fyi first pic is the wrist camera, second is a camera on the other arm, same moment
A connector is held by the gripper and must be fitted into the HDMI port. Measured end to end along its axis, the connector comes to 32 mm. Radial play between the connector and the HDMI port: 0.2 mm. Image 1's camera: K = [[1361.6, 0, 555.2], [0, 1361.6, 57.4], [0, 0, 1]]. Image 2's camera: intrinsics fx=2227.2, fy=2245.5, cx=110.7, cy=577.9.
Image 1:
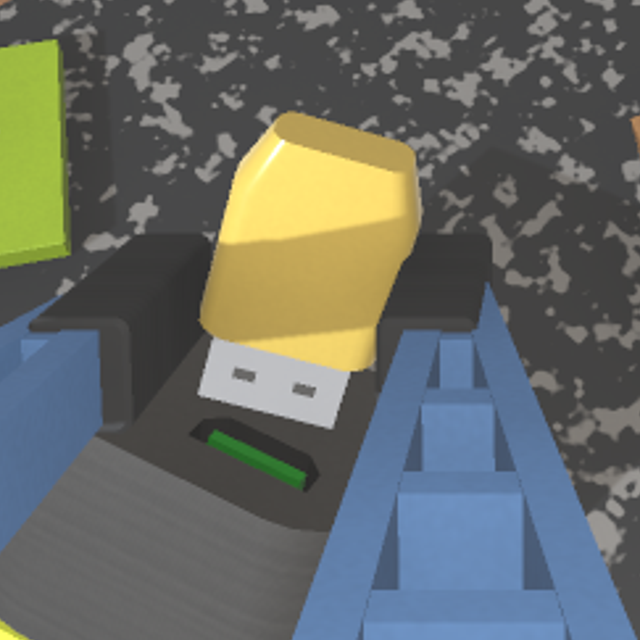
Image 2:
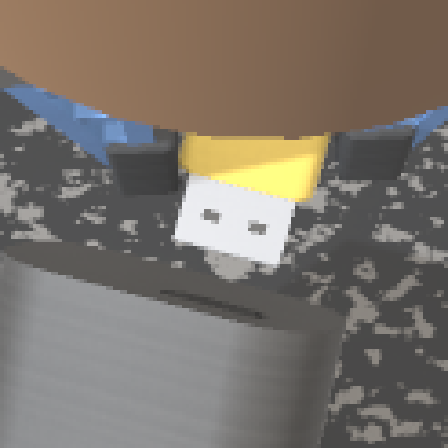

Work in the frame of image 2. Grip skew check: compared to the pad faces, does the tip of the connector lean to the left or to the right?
left

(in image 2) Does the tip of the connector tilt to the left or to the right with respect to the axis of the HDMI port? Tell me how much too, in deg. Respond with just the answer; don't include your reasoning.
3.7° left

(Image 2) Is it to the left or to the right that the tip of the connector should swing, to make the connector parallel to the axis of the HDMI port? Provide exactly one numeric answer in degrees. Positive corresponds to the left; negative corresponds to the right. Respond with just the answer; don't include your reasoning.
-3.7

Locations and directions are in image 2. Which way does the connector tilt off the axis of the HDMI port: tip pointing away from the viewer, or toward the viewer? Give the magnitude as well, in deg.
0.9° away

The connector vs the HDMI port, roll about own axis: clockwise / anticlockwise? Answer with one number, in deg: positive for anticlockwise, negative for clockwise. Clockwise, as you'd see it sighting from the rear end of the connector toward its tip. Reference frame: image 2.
19.7

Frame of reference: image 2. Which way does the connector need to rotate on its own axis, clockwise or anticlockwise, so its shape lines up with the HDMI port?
clockwise

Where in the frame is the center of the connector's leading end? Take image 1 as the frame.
[269, 399]

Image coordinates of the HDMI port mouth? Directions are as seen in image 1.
[258, 449]

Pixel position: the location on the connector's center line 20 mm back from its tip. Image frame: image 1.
[314, 246]

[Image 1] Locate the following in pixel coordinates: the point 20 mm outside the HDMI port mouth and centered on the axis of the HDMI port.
[290, 298]

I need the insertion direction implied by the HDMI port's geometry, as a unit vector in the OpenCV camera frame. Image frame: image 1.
[-0.25, 0.87, 0.42]

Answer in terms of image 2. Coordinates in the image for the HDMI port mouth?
[214, 303]

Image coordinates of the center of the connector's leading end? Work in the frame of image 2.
[225, 251]

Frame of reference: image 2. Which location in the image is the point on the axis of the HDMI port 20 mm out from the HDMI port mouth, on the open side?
[245, 150]

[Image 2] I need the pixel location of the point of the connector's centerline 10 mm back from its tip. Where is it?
[245, 175]

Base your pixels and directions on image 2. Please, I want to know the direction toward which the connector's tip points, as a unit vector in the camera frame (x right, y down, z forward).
[-0.25, 0.91, 0.32]

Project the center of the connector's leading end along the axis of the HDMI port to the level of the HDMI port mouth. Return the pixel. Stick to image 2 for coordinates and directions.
[214, 303]

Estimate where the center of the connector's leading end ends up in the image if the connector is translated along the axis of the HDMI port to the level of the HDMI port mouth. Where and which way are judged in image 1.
[258, 449]
